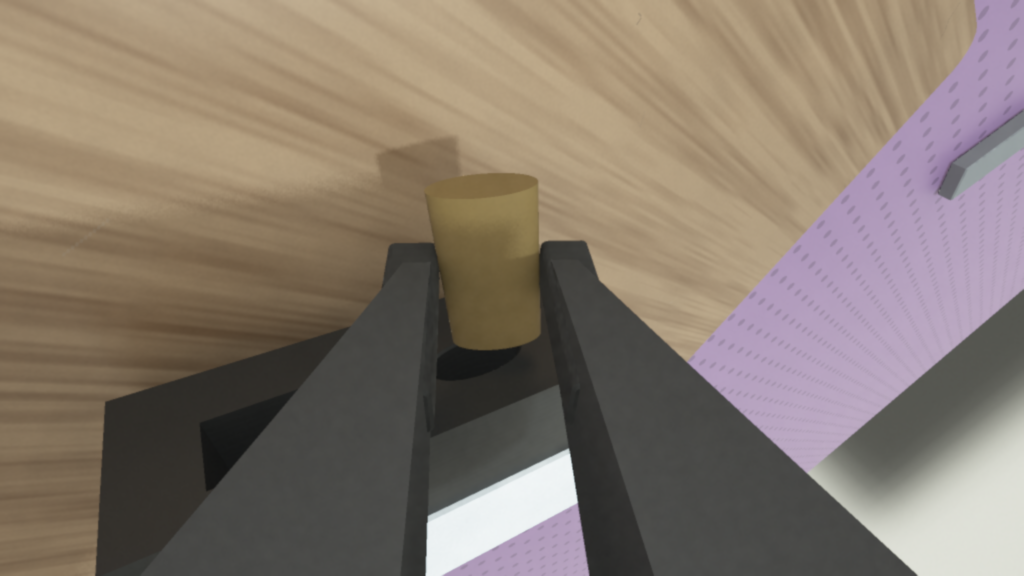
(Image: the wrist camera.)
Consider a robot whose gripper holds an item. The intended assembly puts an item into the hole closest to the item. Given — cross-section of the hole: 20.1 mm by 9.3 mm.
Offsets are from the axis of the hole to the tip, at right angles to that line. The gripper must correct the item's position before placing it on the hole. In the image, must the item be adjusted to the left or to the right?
To the left
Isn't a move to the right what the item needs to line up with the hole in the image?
No
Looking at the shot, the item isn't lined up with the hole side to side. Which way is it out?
Right
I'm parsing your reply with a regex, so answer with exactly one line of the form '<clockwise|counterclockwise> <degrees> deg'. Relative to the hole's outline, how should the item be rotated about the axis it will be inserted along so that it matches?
counterclockwise 23 deg
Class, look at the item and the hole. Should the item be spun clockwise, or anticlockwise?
anticlockwise
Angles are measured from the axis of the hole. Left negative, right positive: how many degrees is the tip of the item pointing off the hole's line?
6°
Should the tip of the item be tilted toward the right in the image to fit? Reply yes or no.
no
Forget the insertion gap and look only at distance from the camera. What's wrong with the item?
Too far from the camera.
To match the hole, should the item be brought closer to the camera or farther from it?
Closer
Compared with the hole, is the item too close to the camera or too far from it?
Too far
